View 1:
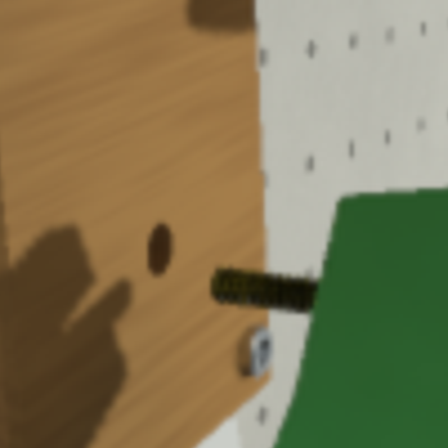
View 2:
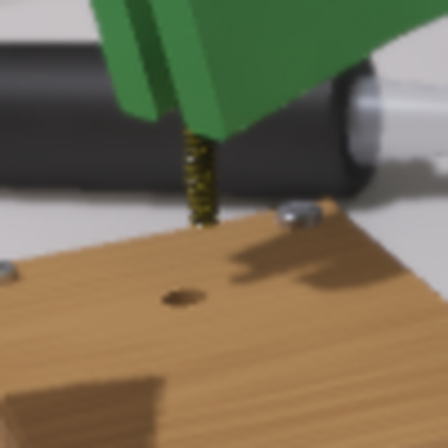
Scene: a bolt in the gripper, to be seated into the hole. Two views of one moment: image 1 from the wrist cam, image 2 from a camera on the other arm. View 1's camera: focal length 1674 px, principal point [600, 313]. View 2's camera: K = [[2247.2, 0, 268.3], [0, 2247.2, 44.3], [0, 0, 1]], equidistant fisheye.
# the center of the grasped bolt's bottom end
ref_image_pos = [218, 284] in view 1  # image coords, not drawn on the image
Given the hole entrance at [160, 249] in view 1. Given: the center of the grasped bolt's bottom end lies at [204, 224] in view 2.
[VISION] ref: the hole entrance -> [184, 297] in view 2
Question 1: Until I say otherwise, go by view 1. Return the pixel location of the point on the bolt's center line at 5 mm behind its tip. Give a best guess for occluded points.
[277, 292]
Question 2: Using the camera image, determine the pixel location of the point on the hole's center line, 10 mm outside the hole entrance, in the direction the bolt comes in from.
[278, 261]
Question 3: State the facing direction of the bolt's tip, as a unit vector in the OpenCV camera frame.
[-0.96, -0.12, 0.26]
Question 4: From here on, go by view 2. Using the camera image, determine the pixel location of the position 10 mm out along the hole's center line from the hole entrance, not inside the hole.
[172, 196]
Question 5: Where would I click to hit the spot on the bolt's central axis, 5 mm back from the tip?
[202, 172]
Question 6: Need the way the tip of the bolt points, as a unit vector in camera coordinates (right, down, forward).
[0.03, 0.97, 0.24]
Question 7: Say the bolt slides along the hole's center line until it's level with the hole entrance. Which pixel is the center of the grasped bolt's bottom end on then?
[211, 287]
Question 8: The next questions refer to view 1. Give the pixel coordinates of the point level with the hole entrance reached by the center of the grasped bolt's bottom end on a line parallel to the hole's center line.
[143, 276]
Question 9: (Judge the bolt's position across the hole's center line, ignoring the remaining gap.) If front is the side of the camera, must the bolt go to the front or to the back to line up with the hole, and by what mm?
To the back, 2.4 mm.
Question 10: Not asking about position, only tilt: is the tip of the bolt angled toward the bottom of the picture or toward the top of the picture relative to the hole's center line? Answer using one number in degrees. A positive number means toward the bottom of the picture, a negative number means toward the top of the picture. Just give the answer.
-1
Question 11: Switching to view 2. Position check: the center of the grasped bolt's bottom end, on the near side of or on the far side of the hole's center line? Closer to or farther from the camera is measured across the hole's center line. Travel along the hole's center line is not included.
far side
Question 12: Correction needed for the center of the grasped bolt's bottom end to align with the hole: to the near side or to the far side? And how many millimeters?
near side, 2.0 mm
